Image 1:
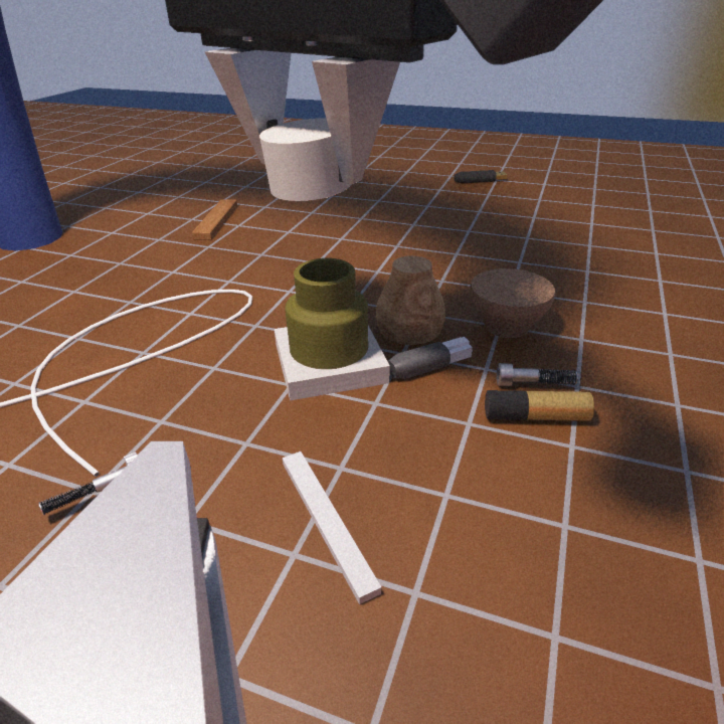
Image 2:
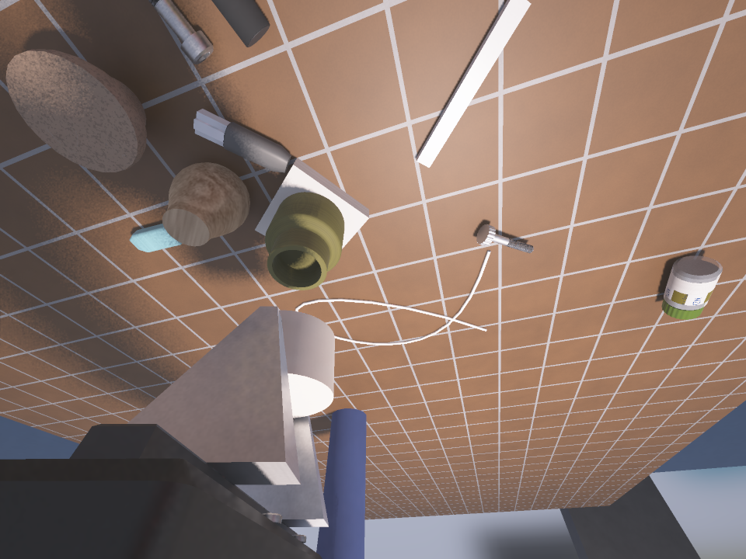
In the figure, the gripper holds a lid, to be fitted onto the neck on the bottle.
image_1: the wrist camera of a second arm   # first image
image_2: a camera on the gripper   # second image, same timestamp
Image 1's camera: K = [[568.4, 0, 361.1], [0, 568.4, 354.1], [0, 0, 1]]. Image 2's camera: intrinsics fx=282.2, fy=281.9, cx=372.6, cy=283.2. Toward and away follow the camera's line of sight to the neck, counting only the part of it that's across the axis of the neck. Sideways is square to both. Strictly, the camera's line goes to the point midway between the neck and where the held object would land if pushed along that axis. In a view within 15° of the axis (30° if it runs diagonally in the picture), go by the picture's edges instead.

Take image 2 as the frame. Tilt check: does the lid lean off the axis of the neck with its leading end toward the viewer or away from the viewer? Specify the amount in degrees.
1.2° toward
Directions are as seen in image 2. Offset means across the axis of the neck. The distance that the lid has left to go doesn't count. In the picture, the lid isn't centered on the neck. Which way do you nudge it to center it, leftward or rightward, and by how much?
Leftward, 4.9 mm
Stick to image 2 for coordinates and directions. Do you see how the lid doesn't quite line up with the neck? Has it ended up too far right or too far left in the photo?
It's ended up too far right.
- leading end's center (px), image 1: (311, 185)
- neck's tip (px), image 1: (324, 270)
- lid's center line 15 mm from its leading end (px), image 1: (306, 153)
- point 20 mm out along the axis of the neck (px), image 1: (322, 233)
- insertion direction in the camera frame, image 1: [0.02, 0.83, 0.56]
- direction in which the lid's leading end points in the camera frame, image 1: [0.10, 0.81, 0.58]
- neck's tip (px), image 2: (297, 269)
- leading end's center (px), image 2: (288, 339)
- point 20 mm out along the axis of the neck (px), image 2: (288, 296)
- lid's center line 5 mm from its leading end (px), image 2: (286, 349)
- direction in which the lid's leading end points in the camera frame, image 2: [-0.07, -0.71, 0.70]
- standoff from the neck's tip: 45.3 mm
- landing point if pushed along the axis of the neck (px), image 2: (306, 269)
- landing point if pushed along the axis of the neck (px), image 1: (317, 274)
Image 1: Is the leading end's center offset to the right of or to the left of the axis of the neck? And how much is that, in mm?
3.5 mm left
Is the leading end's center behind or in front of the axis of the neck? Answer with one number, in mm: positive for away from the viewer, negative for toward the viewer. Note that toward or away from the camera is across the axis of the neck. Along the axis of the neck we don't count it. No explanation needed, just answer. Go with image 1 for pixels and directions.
-3.9
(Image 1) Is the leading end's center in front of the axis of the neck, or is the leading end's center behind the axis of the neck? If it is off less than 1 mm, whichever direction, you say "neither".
in front
